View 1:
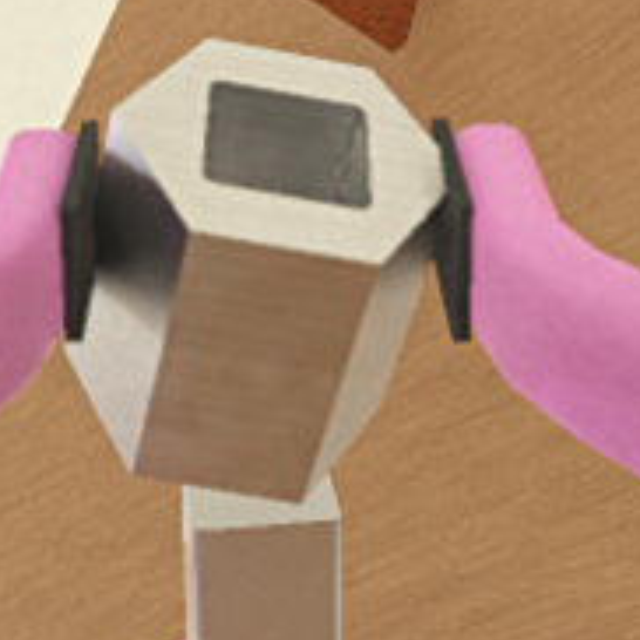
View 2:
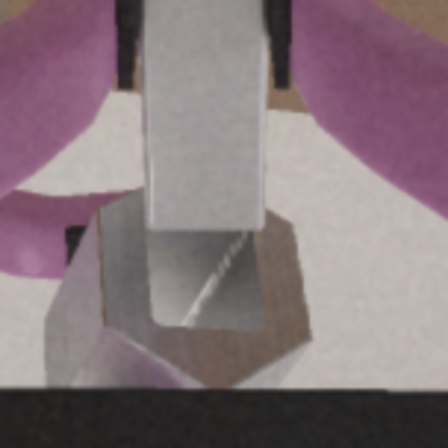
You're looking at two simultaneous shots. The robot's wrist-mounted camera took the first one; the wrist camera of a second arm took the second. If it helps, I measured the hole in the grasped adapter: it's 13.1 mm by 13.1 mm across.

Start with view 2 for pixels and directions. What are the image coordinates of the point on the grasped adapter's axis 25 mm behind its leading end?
(143,373)

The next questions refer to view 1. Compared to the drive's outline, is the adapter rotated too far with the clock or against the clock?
with

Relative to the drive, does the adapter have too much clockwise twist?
Yes.

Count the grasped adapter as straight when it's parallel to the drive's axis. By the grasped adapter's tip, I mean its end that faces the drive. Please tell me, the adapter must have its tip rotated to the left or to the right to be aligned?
To the right.

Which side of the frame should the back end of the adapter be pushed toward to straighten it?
Left

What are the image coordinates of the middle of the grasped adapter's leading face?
(222,380)

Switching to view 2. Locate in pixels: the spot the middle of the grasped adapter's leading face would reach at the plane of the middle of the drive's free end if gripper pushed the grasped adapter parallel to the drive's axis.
(203,205)

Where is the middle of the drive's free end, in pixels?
(204,184)

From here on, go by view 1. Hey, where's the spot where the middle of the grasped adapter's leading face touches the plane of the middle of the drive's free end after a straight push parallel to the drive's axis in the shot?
(225,485)

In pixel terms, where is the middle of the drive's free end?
(258,481)

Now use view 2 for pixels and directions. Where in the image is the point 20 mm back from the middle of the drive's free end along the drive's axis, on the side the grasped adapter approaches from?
(206,308)

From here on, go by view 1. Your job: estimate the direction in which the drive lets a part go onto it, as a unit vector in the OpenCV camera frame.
[0.02, 0.97, 0.25]

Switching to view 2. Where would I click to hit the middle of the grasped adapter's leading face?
(204,271)

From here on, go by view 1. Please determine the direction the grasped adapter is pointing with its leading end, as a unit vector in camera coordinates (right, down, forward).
[-0.19, 0.84, 0.51]

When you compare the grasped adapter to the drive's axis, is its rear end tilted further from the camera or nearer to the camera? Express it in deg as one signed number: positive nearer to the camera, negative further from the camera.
17

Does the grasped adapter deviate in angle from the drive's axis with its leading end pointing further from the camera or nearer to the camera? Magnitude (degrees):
Further, 17 degrees

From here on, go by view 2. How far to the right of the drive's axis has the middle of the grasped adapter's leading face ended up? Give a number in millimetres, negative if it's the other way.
-0.2
